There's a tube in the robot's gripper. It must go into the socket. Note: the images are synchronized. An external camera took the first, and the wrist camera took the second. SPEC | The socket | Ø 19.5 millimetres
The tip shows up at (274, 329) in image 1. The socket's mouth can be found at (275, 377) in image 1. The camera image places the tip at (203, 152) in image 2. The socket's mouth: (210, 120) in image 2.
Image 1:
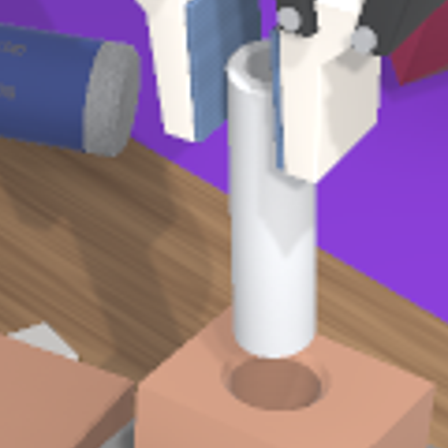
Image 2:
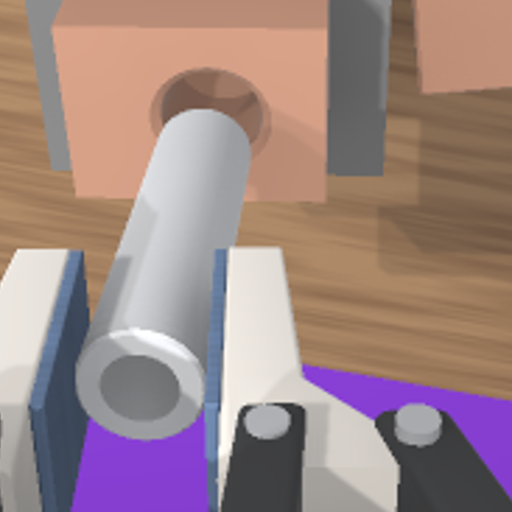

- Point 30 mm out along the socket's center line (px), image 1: (287, 259)
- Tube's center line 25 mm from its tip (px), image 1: (273, 238)
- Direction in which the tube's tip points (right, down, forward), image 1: [0.06, 0.67, 0.74]
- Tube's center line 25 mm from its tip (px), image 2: (185, 219)
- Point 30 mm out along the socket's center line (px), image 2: (192, 218)
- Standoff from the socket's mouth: 0.0135 m
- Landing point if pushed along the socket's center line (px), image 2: (211, 111)
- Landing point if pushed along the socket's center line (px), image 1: (269, 381)

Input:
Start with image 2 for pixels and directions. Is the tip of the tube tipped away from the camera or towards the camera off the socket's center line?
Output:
Away

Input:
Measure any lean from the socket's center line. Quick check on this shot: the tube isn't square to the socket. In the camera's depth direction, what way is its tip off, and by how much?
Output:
Away from the camera, 9°

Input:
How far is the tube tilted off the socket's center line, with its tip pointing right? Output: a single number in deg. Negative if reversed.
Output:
2

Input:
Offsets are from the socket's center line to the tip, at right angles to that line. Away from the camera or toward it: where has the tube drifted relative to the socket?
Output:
Toward it

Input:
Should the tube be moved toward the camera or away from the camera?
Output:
away from the camera

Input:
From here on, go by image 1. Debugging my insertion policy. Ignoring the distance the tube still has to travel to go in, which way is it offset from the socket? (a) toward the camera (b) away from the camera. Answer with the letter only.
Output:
a

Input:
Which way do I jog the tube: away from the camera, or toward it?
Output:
away
